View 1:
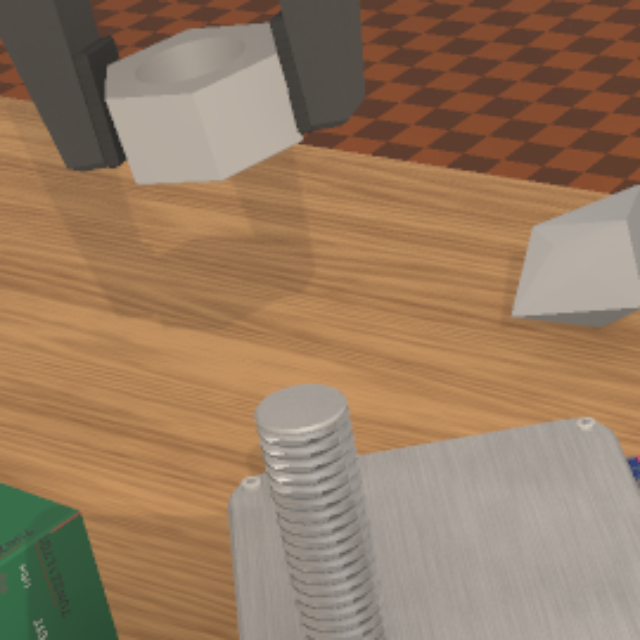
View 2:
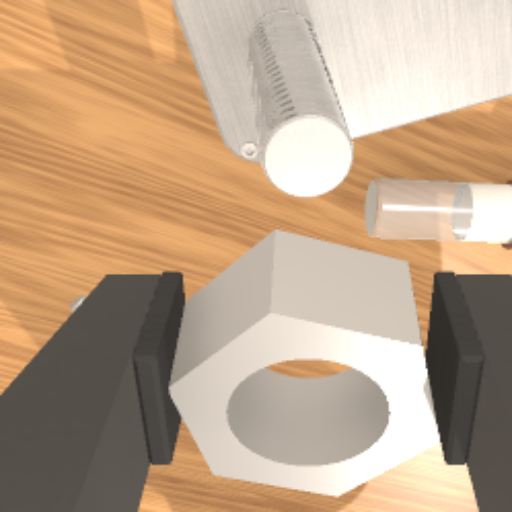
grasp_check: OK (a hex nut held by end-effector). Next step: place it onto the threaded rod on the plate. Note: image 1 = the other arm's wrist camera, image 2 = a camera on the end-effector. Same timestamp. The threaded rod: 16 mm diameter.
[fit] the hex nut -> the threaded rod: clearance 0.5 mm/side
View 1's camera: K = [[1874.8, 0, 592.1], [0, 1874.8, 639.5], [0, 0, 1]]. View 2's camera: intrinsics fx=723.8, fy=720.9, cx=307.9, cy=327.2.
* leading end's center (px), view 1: (218, 145)
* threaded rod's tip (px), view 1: (300, 406)
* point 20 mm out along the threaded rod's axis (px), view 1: (278, 297)
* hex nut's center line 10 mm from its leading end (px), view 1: (197, 83)
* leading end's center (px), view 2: (308, 328)
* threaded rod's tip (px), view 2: (308, 159)
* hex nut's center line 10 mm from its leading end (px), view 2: (308, 391)
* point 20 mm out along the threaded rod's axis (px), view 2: (323, 226)
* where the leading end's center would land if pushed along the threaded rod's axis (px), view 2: (277, 146)
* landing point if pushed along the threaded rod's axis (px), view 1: (272, 399)
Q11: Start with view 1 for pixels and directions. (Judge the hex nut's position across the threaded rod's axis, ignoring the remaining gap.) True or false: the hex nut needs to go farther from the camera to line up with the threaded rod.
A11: False
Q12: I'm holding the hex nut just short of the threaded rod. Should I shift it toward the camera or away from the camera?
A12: I should shift it toward the camera.
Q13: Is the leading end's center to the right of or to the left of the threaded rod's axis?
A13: left
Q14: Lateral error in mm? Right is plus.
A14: -4.2 mm
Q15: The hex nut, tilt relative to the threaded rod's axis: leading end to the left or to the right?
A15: right
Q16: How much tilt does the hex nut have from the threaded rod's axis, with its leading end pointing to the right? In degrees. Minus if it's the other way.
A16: 6
